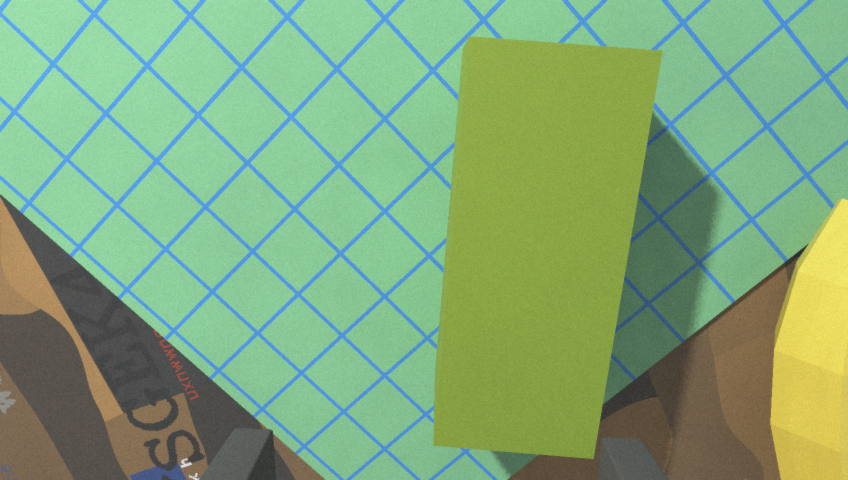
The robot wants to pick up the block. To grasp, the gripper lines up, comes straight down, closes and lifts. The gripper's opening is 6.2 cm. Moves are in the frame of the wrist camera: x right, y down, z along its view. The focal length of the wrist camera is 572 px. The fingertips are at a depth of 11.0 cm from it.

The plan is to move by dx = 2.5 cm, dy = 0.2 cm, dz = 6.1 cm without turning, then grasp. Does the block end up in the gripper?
Yes.

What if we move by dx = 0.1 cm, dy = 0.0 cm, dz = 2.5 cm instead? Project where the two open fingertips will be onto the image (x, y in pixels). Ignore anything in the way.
(307, 430) and (568, 436)

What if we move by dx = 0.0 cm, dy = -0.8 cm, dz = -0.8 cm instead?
(264, 449) and (610, 457)

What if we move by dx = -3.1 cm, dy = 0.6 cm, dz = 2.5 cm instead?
(173, 455) and (435, 462)

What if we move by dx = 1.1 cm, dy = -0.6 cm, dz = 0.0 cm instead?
(330, 443) and (652, 452)
